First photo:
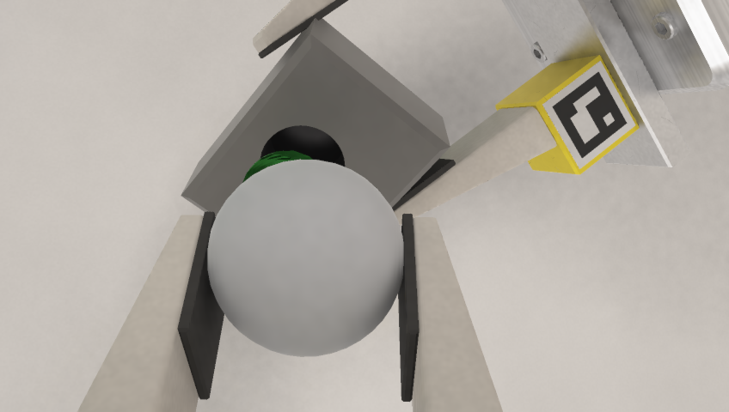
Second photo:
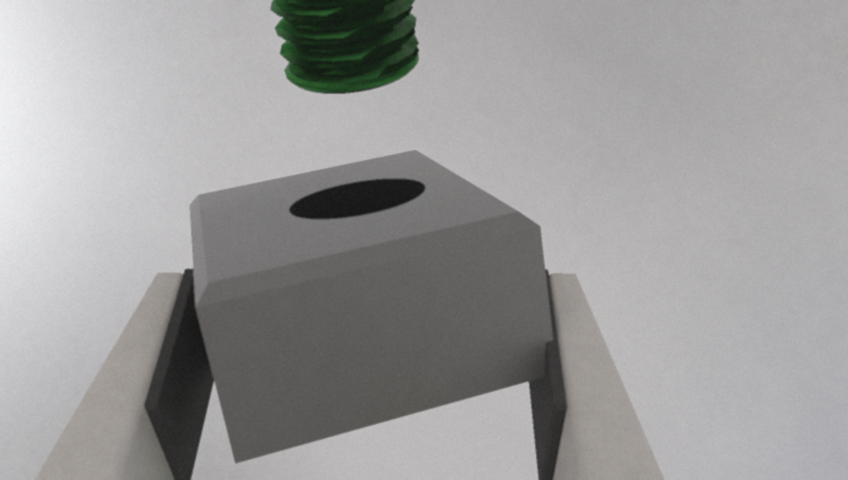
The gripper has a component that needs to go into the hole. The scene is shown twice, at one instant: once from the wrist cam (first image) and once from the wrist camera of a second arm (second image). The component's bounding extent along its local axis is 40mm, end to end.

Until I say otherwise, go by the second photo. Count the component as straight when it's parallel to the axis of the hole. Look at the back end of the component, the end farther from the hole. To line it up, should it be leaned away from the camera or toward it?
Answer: Away
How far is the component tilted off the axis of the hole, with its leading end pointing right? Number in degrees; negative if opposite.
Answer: -0.8
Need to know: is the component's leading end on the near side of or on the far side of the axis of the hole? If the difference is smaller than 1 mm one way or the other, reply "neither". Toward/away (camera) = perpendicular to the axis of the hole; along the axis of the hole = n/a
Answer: neither
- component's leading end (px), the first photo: (285, 193)
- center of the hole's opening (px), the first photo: (302, 165)
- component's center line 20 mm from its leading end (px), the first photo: (299, 233)
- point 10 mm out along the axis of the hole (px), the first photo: (297, 191)
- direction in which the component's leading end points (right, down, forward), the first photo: [-0.19, -0.27, 0.94]
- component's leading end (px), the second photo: (353, 67)
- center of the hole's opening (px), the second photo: (357, 197)
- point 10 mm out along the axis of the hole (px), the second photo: (340, 103)
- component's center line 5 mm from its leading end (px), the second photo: (345, 19)
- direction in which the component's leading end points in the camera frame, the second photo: [0.10, 0.83, 0.55]
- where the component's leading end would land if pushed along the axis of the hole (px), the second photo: (375, 193)
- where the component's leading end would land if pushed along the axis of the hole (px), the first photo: (293, 158)
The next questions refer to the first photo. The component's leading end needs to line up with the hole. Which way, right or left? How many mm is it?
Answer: 1.7 mm right
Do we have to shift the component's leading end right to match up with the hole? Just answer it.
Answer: yes
